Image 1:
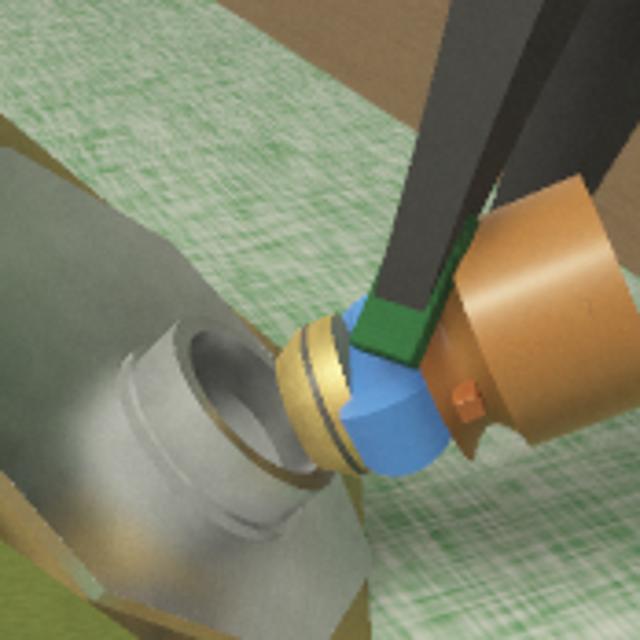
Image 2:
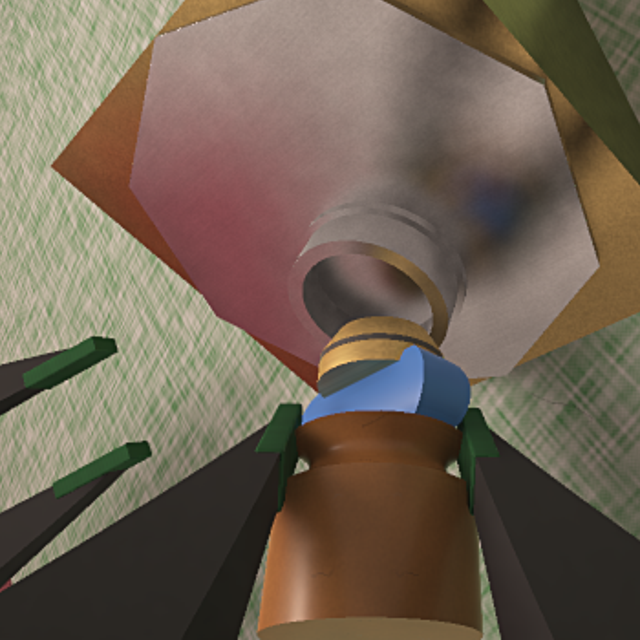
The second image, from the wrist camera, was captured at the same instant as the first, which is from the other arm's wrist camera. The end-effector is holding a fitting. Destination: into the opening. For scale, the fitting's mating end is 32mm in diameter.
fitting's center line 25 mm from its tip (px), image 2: [379, 433]
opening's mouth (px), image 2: [366, 307]
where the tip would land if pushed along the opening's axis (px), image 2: [388, 328]
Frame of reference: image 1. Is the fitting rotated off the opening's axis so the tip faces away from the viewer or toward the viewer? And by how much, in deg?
7.8 degrees toward
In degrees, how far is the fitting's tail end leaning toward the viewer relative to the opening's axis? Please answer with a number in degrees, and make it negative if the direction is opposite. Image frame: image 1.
-7.8
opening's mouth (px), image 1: [256, 400]
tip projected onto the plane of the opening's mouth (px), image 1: [287, 425]
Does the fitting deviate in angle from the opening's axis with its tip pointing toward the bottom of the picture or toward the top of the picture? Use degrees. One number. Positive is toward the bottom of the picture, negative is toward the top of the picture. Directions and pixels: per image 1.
-18.9
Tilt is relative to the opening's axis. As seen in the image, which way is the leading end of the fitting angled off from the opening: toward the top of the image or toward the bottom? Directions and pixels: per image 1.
top
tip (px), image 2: [383, 340]
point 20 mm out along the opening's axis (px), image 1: [326, 337]
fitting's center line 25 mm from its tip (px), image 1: [418, 366]
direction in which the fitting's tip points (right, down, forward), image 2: [0.00, -0.77, 0.64]
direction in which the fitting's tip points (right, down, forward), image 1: [-0.88, 0.37, 0.29]
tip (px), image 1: [302, 412]
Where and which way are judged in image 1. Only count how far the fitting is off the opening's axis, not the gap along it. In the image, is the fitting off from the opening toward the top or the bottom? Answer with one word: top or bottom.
bottom
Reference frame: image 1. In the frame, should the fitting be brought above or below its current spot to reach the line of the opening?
Above
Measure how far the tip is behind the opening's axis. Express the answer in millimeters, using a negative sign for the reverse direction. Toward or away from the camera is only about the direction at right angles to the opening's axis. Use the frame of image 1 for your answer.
3.2
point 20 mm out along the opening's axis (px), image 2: [340, 364]
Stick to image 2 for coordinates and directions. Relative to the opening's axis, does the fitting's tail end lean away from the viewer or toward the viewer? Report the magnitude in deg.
9.9 degrees away
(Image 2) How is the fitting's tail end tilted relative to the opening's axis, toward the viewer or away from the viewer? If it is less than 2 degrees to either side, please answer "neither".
away
